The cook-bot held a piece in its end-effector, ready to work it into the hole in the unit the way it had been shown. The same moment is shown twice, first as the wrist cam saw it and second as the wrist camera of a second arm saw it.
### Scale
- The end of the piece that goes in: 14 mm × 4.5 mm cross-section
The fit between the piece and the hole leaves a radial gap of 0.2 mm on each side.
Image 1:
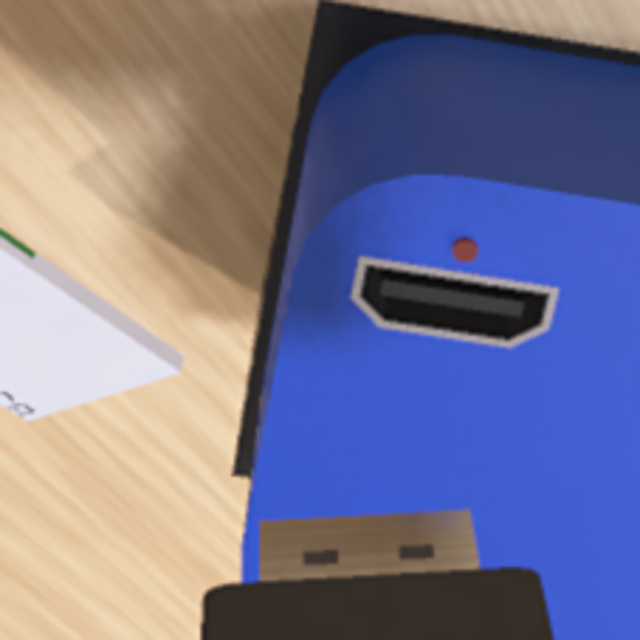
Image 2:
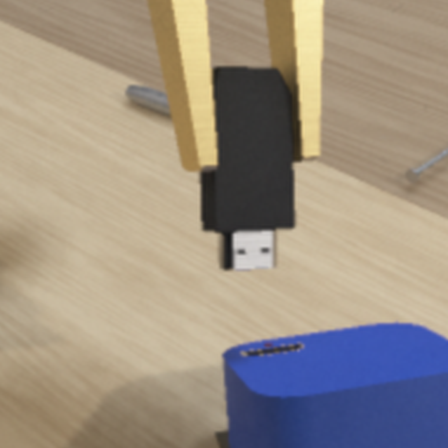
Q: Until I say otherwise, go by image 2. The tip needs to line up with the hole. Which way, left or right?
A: right

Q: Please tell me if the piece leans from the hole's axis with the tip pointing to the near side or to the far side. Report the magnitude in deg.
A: 7° to the near side

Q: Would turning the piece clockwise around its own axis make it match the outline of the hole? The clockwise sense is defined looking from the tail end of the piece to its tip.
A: yes

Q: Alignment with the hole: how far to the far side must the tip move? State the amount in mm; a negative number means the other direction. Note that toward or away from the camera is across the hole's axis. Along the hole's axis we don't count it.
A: 5.3

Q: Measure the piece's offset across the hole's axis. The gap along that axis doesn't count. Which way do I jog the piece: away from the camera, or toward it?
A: away

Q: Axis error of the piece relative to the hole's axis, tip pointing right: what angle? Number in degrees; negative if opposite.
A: -2

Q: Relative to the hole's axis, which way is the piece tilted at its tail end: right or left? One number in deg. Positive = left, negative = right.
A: -2
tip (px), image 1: (365, 541)
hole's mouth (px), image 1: (452, 304)
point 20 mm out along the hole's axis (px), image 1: (455, 485)
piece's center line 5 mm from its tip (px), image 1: (369, 592)
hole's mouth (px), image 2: (273, 350)
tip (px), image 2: (250, 268)
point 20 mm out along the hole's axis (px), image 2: (268, 270)
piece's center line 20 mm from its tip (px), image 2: (247, 184)
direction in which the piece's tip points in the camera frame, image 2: [0.03, 1.00, 0.02]
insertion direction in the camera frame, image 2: [0.06, 0.99, 0.14]
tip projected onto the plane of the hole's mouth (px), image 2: (256, 357)
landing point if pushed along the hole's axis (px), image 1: (375, 337)
